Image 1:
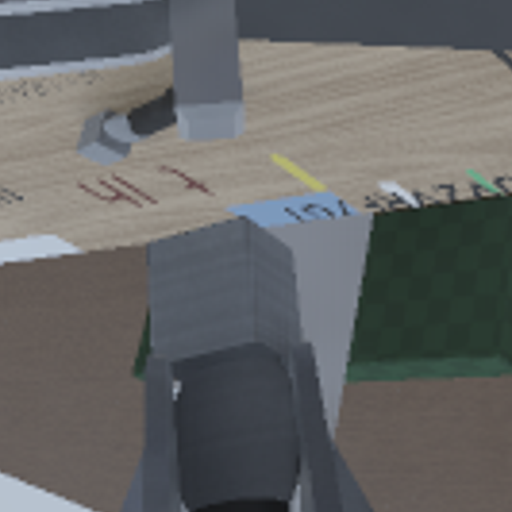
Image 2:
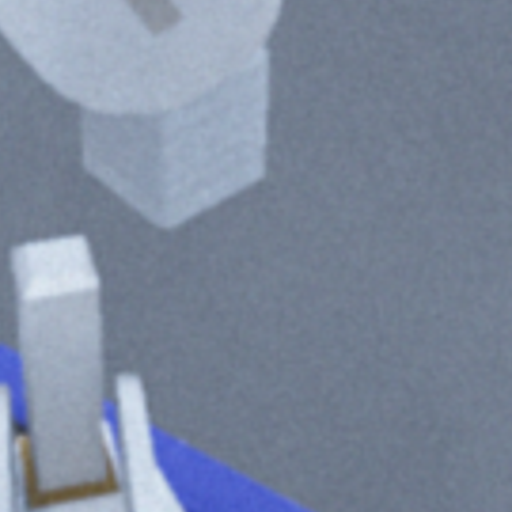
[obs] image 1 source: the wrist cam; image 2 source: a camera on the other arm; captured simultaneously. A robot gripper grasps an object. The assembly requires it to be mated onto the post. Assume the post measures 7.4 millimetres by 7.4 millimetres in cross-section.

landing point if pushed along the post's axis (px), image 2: [172, 238]
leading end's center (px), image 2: [172, 171]
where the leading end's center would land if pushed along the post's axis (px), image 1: [215, 176]
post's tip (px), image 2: [53, 258]
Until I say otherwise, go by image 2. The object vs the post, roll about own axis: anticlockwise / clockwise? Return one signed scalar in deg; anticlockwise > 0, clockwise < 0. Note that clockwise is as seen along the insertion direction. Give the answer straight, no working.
26
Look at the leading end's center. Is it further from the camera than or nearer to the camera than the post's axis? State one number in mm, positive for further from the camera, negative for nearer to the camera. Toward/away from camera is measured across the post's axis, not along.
2
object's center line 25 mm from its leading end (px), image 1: [238, 469]
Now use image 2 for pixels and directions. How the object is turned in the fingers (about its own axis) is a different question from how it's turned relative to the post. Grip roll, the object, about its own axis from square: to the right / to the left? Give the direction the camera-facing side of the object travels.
right
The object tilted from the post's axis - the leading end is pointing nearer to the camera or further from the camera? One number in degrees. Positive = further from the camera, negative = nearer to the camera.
0
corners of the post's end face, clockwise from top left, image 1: [187, 120], [233, 117], [234, 137], [189, 141]
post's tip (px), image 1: [211, 129]
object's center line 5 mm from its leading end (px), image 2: [172, 130]
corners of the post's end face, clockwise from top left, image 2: [24, 245], [73, 237], [83, 271], [33, 279]
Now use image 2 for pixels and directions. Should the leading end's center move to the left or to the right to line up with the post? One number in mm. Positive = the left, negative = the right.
12
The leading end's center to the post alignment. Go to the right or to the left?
left
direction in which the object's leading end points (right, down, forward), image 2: [0.04, 0.83, 0.56]
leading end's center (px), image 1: [220, 245]
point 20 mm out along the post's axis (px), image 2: [43, 95]
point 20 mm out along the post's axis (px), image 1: [225, 303]
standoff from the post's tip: 9 mm
